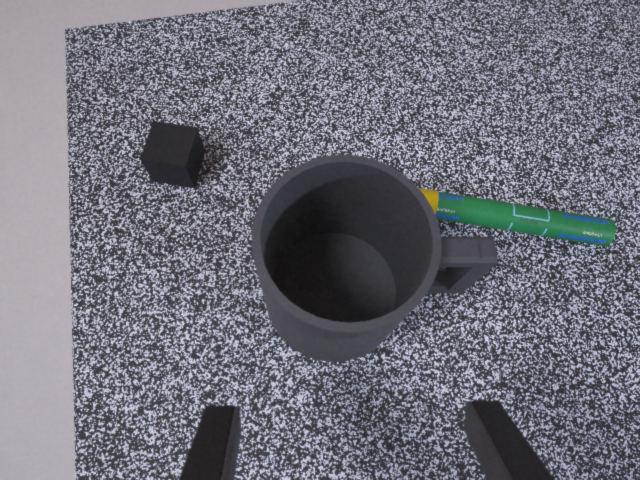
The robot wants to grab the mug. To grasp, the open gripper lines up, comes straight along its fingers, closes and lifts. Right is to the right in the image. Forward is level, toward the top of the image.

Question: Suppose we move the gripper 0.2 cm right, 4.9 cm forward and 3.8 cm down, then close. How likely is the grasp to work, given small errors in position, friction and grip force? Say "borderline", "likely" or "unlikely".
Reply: borderline
